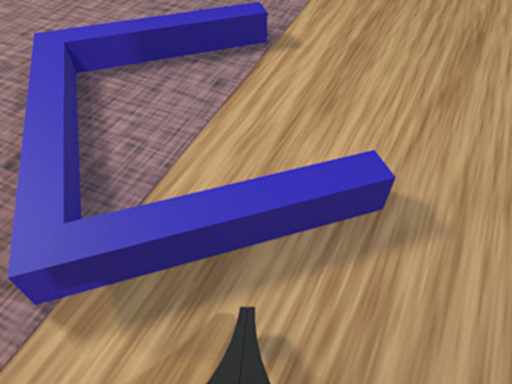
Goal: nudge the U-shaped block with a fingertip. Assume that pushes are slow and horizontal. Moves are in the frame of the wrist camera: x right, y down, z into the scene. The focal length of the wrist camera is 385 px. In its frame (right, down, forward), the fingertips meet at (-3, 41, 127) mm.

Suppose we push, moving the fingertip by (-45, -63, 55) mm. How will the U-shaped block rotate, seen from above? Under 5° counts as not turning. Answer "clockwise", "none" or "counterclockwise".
none

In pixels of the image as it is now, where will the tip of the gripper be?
(155, 146)

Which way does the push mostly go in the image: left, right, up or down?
up

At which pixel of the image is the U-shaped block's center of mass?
(141, 115)

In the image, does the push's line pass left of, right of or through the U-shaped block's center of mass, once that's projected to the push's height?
Through it
